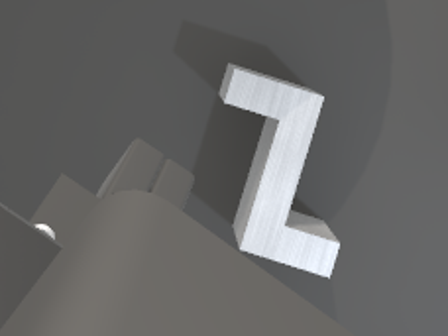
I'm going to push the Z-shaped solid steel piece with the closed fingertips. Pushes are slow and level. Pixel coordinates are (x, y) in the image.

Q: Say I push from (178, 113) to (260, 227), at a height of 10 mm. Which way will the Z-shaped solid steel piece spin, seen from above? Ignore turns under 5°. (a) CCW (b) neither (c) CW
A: a
